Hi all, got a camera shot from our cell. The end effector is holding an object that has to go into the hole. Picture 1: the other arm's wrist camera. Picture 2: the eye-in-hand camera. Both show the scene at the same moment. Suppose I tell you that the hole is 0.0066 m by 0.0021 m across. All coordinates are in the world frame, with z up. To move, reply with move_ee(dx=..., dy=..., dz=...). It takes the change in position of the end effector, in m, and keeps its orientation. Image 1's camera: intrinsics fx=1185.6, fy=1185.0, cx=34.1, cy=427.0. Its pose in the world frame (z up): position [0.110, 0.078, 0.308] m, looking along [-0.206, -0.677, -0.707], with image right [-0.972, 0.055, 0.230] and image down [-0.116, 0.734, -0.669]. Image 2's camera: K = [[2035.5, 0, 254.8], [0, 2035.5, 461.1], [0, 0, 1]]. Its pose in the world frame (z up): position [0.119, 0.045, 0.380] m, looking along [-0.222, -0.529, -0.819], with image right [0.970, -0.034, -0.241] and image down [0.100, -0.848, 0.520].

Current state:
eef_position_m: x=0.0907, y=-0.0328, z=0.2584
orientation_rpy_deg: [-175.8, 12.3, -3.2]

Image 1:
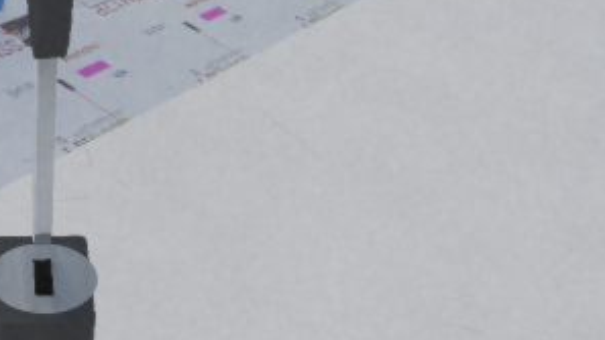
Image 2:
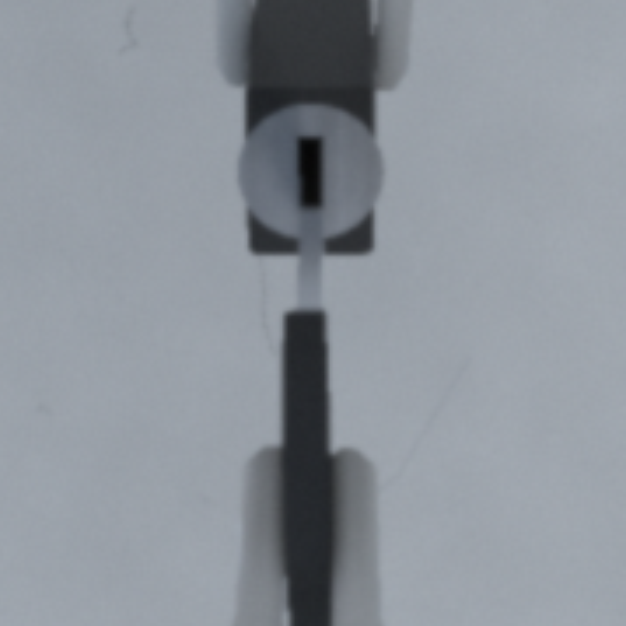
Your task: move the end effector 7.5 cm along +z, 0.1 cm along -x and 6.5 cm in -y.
move_ee(dx=-0.0010, dy=-0.0650, dz=0.0750)
